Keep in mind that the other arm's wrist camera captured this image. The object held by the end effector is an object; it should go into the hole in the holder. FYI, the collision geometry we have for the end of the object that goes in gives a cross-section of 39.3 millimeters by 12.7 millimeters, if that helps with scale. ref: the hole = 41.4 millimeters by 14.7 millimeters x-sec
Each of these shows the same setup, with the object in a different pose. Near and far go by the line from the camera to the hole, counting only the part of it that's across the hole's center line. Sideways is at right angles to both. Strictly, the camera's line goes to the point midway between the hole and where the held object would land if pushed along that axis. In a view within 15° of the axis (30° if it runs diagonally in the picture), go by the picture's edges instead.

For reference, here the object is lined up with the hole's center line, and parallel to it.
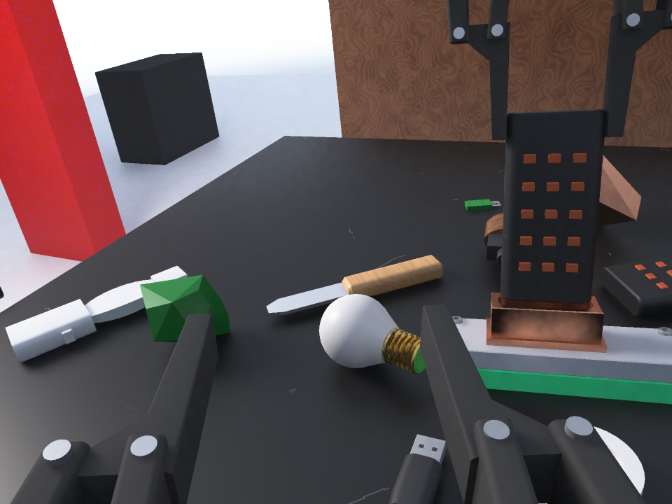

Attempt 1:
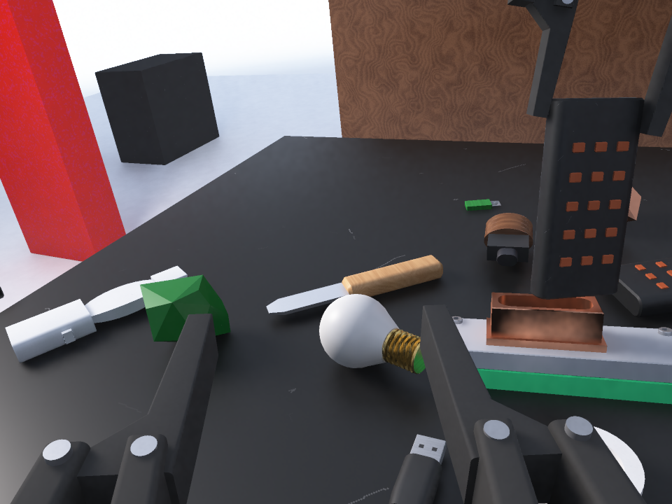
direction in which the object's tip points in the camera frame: [0.01, 0.96, 0.28]
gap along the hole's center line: 7.0 mm

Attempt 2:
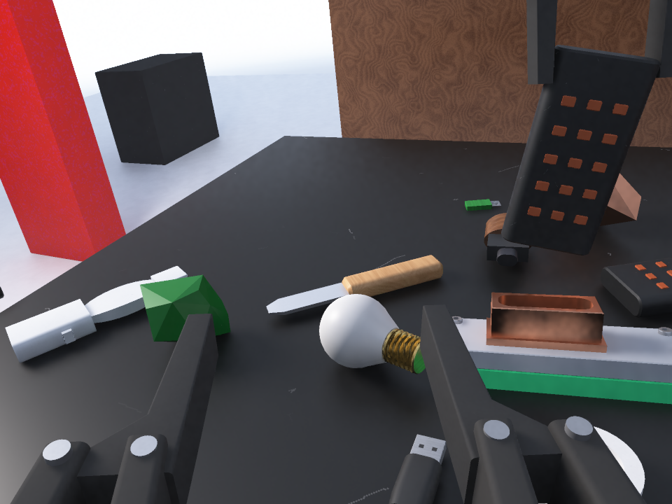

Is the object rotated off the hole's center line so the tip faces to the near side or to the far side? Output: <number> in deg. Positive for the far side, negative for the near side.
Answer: 9
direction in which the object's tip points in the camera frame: [-0.11, 0.87, 0.48]
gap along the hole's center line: 26.9 mm

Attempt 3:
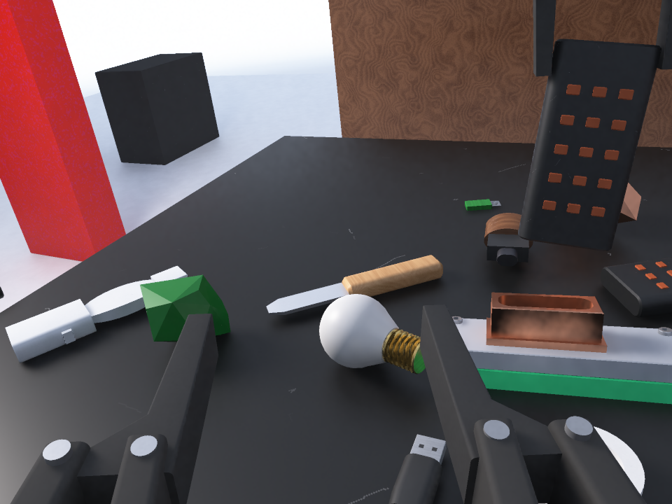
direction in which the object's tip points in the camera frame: [-0.08, 0.95, 0.31]
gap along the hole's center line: 28.8 mm

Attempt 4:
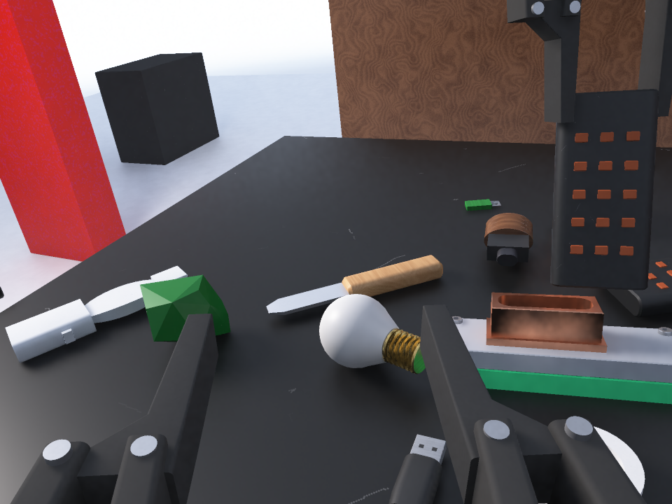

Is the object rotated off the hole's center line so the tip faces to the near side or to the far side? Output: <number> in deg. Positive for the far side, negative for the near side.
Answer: -9
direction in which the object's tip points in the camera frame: [0.01, 0.99, 0.12]
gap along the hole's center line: 9.4 mm

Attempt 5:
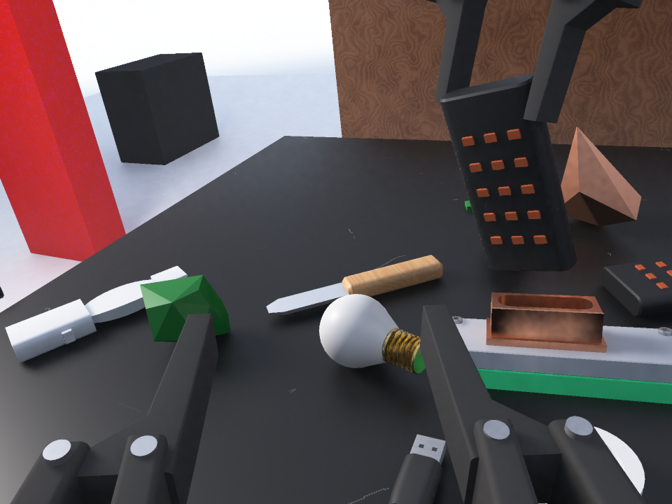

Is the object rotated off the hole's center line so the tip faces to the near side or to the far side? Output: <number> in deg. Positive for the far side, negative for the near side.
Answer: 15
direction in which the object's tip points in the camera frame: [0.36, 0.84, 0.40]
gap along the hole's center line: 18.8 mm

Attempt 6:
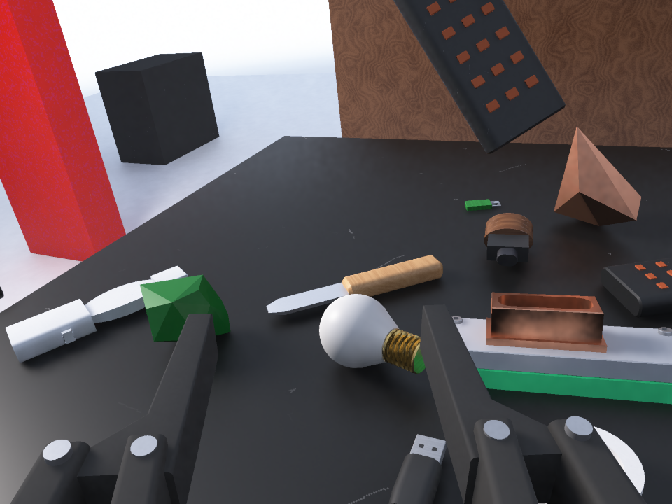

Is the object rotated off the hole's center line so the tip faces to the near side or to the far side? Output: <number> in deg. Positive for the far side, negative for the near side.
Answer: -1
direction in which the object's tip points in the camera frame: [0.53, 0.85, 0.04]
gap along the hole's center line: 77.8 mm

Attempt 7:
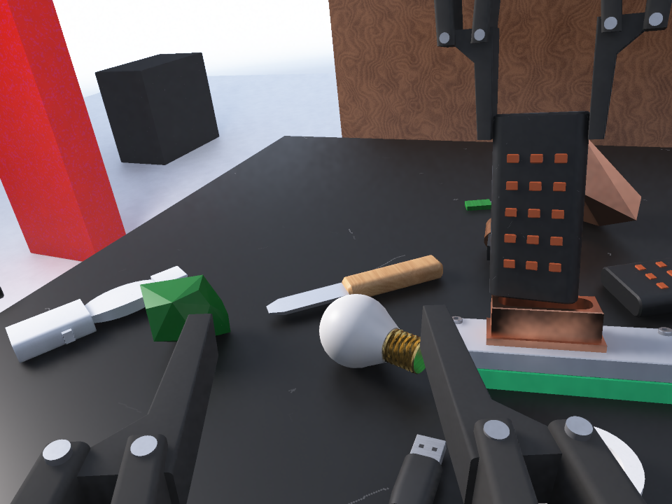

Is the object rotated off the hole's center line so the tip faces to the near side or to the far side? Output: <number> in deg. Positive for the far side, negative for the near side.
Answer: -1
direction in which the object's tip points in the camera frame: [0.05, 0.97, 0.25]
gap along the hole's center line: 1.5 mm
